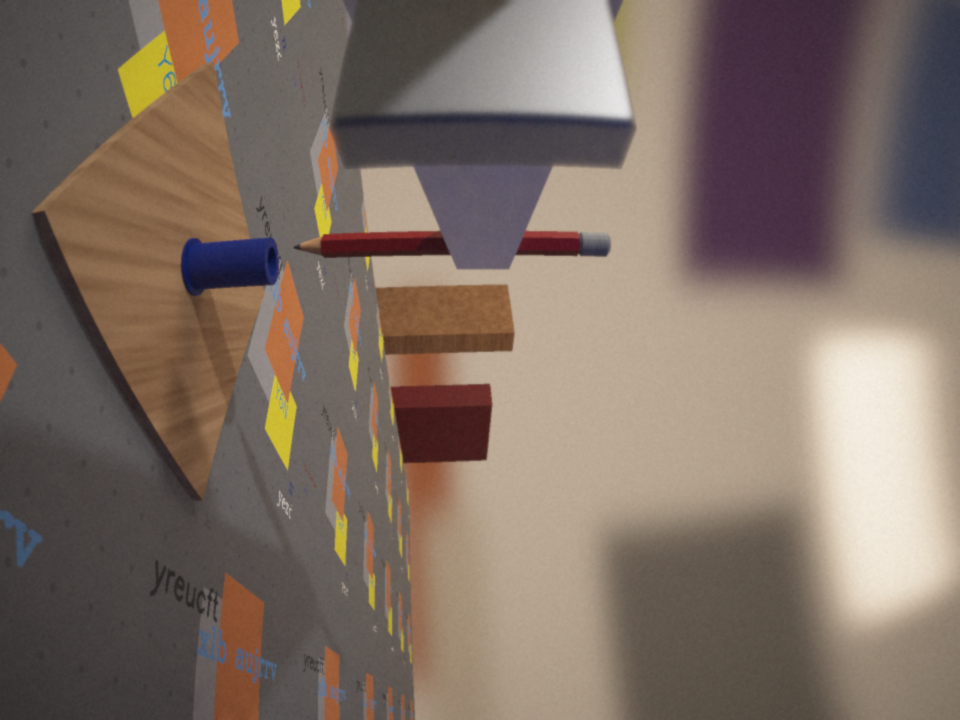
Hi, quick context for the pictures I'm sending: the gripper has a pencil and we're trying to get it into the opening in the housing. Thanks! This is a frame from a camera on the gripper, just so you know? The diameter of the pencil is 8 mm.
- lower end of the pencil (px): [293, 247]

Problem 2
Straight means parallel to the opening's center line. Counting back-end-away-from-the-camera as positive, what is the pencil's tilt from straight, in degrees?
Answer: -5 degrees

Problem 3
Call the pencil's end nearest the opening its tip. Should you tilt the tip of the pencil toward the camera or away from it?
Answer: toward

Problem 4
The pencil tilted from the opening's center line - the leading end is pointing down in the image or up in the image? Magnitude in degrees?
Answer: up, 1°

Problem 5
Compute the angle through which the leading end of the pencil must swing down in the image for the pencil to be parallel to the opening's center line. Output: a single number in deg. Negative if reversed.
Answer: 1

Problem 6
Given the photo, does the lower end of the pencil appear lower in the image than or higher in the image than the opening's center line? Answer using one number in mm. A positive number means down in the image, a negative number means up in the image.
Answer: -4.2

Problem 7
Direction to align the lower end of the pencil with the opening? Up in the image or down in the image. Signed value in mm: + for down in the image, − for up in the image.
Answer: 4.2
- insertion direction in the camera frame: [-1.00, 0.03, -0.08]
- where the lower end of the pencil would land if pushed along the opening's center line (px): [271, 248]
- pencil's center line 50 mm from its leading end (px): [443, 243]
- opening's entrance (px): [272, 261]
